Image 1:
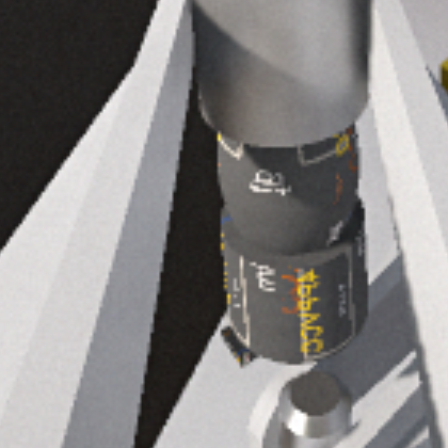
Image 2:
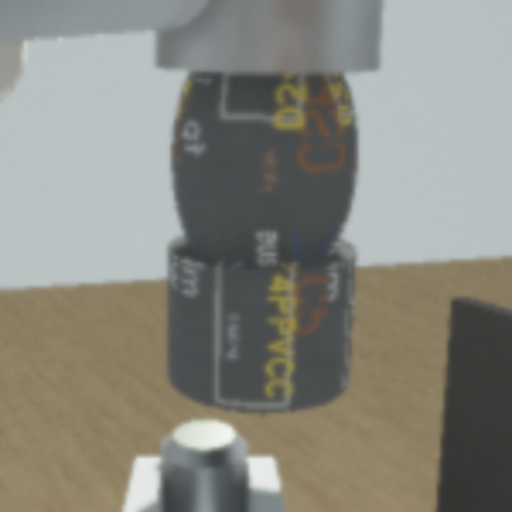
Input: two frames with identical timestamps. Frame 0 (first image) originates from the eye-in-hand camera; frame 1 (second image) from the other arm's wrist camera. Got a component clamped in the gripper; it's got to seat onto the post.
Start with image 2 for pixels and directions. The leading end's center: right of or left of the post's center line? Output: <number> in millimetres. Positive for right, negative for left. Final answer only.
+7.5
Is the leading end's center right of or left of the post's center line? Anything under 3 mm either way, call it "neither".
Right
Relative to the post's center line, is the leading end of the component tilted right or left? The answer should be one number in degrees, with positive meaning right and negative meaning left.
-1
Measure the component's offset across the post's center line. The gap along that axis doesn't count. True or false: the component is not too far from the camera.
True
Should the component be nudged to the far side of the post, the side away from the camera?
Yes
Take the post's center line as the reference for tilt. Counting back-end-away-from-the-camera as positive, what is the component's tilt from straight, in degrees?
2 degrees
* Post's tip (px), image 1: (314, 393)
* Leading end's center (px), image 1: (298, 304)
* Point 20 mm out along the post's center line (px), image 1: (312, 292)
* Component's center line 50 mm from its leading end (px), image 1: (280, 44)
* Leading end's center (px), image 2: (258, 377)
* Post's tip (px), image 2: (203, 434)
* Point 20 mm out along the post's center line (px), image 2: (202, 300)
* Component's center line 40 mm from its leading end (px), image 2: (266, 75)
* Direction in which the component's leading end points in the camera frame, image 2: [-0.01, 0.96, 0.26]
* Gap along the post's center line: 10.1 mm
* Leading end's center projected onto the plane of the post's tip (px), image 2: (257, 445)
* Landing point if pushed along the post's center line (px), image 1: (299, 353)
